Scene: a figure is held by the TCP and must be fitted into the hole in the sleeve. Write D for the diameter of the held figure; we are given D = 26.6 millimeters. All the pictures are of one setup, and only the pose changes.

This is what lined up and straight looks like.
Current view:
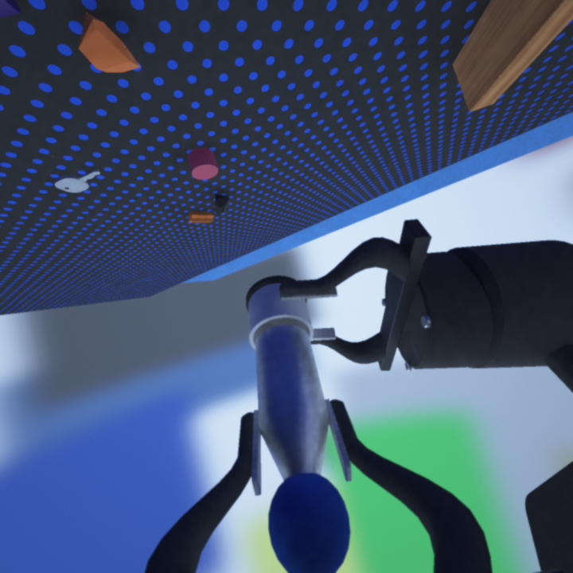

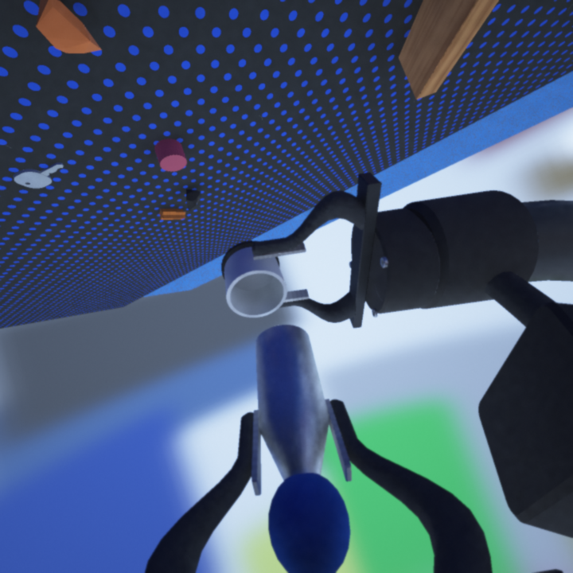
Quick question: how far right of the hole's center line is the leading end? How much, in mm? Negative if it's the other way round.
6
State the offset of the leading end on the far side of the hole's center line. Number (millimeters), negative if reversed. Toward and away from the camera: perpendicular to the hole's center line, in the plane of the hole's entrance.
13
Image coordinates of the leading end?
(282, 342)
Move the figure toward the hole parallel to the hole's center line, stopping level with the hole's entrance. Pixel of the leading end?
(272, 309)
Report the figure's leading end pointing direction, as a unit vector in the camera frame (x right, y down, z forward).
[-0.10, -0.64, 0.77]

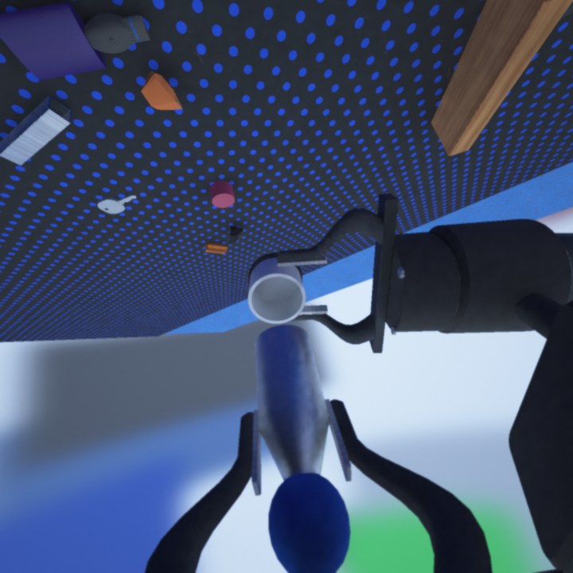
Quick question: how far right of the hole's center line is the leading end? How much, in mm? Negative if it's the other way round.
1
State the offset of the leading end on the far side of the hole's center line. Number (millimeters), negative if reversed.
10
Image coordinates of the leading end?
(282, 342)
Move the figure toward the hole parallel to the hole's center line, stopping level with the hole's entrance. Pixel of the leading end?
(279, 314)
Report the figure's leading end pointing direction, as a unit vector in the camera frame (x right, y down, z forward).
[-0.10, -0.64, 0.77]

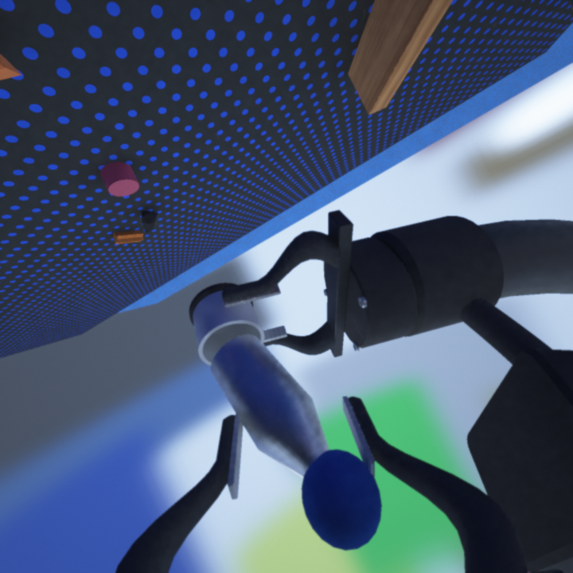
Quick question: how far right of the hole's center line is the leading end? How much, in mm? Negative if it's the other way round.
0
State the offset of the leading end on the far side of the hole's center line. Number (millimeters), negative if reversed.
3
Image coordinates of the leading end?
(236, 356)
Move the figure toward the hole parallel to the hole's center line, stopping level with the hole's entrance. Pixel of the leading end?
(234, 348)
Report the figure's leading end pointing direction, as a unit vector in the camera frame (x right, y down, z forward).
[-0.59, -0.47, 0.65]

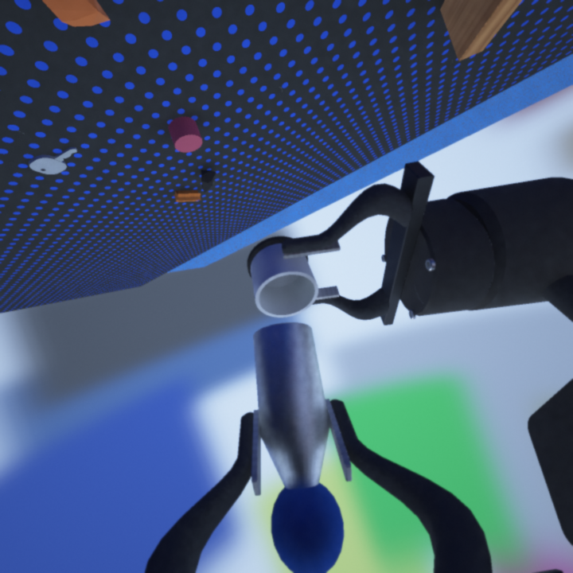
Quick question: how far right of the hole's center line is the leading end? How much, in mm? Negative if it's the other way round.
-6
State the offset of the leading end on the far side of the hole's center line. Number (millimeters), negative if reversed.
2
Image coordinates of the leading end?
(282, 332)
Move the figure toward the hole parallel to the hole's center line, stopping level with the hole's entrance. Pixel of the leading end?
(275, 301)
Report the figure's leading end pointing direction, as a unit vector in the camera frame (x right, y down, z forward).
[-0.11, -0.87, 0.47]

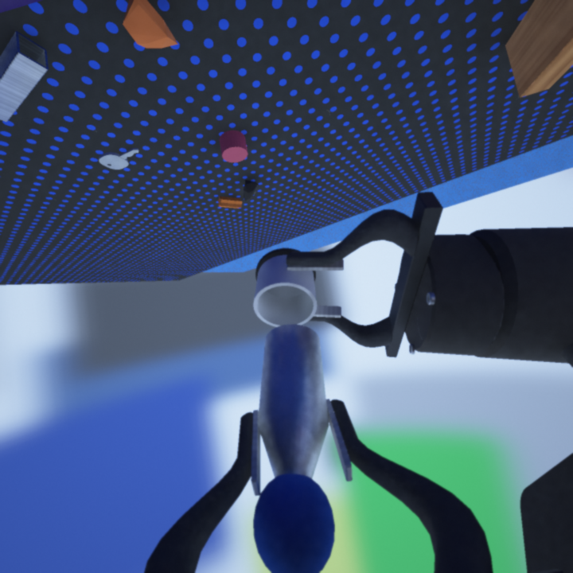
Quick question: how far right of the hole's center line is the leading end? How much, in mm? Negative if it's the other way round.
4
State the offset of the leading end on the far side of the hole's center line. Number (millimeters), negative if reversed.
10
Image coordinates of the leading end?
(292, 341)
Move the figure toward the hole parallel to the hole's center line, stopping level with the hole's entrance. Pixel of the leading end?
(292, 319)
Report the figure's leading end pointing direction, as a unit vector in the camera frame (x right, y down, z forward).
[0.04, -0.65, 0.76]

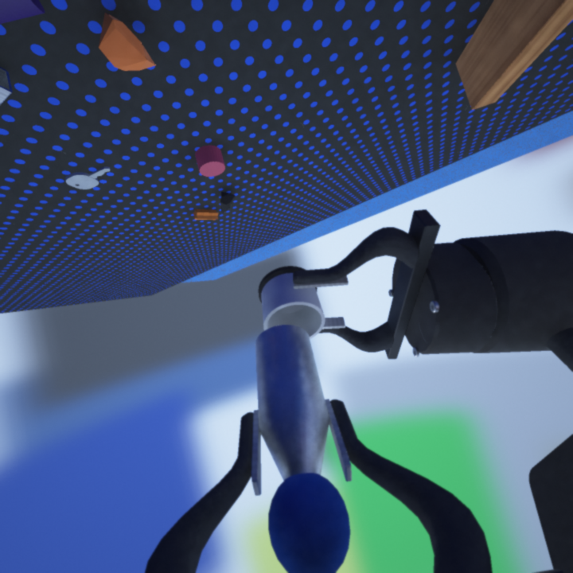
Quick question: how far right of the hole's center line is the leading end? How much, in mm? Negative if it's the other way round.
-8
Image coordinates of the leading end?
(282, 342)
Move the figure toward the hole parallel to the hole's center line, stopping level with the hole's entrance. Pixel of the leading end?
(280, 326)
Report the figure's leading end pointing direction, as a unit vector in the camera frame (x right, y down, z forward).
[-0.10, -0.64, 0.77]
